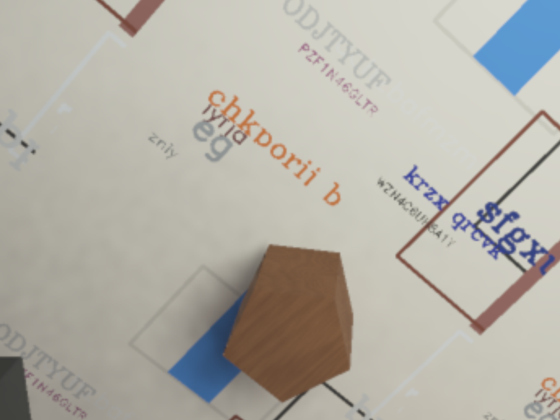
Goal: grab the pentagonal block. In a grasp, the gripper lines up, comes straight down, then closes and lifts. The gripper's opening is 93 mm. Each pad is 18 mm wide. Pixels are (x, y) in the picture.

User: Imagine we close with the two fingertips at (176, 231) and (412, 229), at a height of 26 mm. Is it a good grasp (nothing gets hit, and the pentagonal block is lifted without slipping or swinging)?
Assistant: No.
